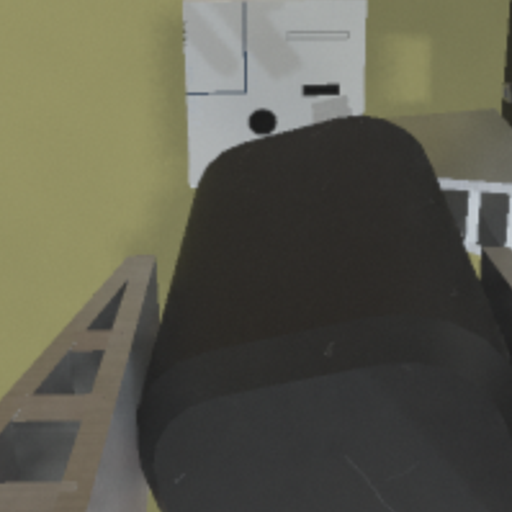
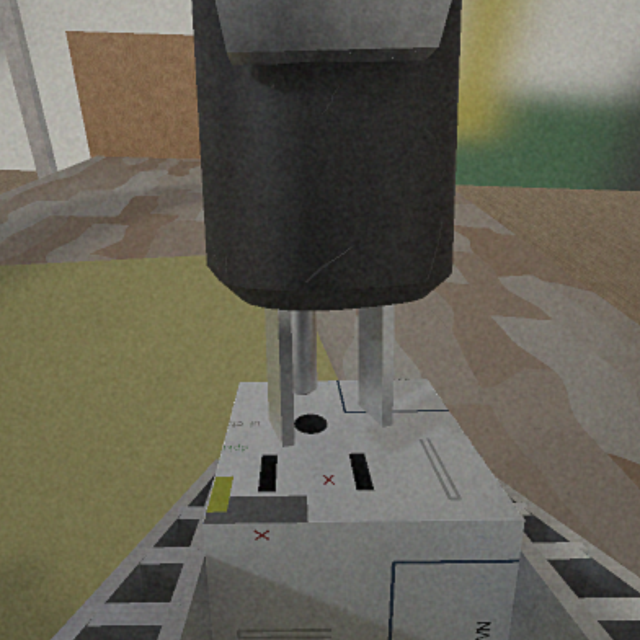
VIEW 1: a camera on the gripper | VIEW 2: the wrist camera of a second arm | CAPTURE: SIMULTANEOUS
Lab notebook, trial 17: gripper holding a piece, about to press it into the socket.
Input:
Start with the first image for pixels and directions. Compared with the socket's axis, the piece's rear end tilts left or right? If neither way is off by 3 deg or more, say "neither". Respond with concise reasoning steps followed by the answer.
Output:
Leading end at (312, 141)
50 mm back along its center line: (328, 395)
If it were straight, that would be at (371, 394)
The difference has a component of 42.0 px left
At about 10.24 px/mm, that's 42.0 / 10.24 = 4.1 mm
Its rear end leans asin(4.1 / 50) = 5° that way, so its leading end points right
Final answer: Left

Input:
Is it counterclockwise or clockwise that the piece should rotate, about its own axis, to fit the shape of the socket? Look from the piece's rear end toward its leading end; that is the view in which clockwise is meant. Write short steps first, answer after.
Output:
Across its leading end, its midline runs from (268, 152) to (357, 129)
Matched to the socket, that would run from (266, 140) to (359, 142)
So it's rolled about 17° counterclockwise
Final answer: Clockwise

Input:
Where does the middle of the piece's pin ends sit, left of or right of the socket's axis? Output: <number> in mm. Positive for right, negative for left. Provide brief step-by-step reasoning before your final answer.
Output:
Leading end at (312, 141), socket at (293, 121)
Gap along the axis ≈ 8.4 mm
Pushed straight in, it lands at (307, 119)
Its miss has a component of 14.2 px right
Scale that way ≈ 5.25 px/mm
Offset = 14.2 / 5.25 = 2.7 mm
Final answer: 2.7
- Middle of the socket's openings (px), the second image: (312, 447)
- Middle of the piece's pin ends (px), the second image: (315, 407)
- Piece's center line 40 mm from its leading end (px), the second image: (309, 102)
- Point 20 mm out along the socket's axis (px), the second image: (311, 321)
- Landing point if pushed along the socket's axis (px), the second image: (315, 459)
